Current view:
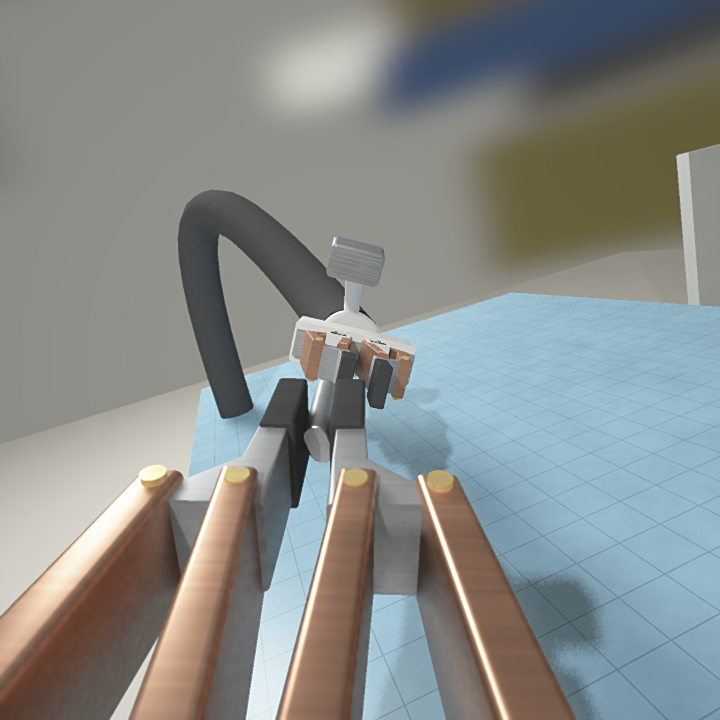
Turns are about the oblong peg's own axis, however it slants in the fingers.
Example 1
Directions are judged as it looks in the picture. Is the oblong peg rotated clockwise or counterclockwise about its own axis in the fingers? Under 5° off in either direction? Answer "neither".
Counterclockwise
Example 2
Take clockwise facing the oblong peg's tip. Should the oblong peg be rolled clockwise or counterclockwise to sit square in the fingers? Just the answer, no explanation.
Counterclockwise
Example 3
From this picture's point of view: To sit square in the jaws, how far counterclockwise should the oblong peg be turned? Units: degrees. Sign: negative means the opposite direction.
-20
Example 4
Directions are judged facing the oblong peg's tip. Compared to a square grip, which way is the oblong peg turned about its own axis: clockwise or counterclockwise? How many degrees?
Clockwise, 20°
